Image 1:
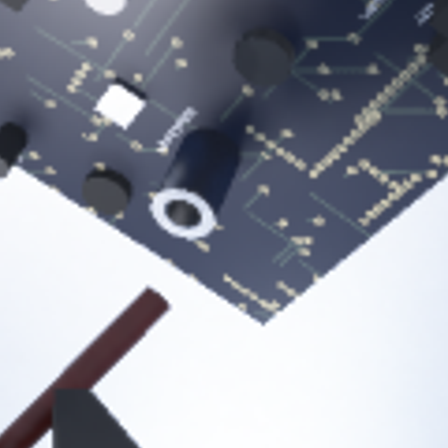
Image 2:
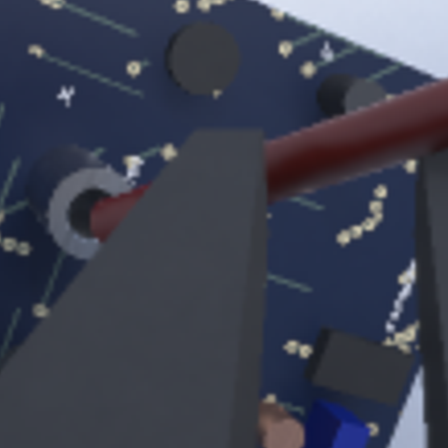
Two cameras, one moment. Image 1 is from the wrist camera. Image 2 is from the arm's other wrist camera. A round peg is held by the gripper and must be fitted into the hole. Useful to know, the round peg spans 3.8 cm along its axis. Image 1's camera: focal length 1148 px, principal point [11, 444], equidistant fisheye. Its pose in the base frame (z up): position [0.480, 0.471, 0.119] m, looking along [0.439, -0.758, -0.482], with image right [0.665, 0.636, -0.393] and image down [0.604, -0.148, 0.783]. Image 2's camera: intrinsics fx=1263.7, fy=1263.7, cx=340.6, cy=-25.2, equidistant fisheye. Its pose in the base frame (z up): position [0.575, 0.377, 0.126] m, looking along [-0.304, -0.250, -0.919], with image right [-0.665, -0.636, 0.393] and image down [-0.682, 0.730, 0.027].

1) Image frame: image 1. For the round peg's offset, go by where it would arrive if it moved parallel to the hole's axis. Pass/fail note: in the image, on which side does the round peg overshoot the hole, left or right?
Right
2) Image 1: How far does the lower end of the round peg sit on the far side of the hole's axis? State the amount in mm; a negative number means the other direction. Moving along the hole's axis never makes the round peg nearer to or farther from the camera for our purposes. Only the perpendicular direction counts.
+1.8
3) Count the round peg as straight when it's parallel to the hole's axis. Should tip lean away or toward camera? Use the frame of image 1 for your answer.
away
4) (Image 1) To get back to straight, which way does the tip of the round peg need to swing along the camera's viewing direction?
Away from the camera
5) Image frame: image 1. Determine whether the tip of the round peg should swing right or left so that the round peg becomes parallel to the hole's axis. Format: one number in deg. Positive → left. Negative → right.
+20
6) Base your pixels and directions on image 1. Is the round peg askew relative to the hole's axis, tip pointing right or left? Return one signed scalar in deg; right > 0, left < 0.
+20
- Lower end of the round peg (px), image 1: [159, 297]
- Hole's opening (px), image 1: [182, 214]
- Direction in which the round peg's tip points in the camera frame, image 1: [0.70, -0.71, 0.03]
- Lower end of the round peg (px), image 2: [111, 224]
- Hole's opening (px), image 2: [94, 214]
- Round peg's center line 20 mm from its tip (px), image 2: [277, 170]
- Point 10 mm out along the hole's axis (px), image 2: [119, 239]
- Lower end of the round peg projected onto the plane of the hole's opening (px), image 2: [79, 193]
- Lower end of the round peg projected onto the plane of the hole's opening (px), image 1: [190, 228]
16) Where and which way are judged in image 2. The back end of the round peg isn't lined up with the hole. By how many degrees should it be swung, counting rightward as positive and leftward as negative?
-24°
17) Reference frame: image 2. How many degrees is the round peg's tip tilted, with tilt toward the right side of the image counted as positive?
-24°
